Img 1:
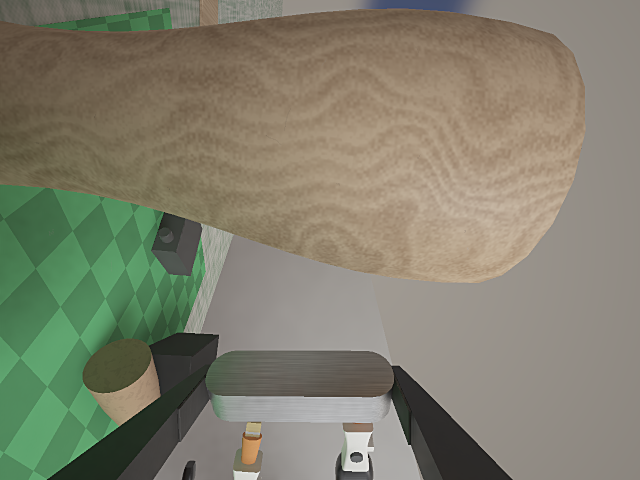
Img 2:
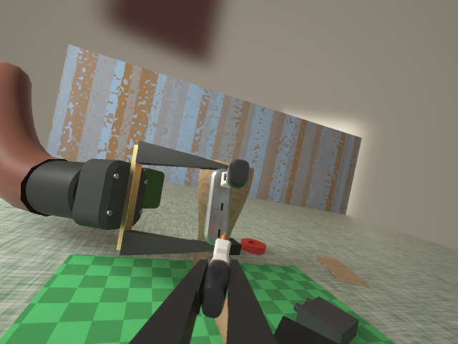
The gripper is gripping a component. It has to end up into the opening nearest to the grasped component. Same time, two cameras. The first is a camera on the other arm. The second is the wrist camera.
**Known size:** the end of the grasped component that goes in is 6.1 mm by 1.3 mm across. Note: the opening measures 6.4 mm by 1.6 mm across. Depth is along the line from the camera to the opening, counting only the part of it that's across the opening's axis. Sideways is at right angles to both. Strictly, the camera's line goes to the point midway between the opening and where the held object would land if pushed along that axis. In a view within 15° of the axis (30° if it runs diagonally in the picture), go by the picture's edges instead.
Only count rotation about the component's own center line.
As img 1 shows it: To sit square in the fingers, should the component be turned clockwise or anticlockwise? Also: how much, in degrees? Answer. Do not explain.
11° clockwise
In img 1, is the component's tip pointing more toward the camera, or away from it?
Toward
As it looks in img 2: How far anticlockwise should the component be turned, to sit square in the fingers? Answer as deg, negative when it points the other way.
+11
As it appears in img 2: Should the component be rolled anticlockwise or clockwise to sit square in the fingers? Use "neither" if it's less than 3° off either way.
Anticlockwise
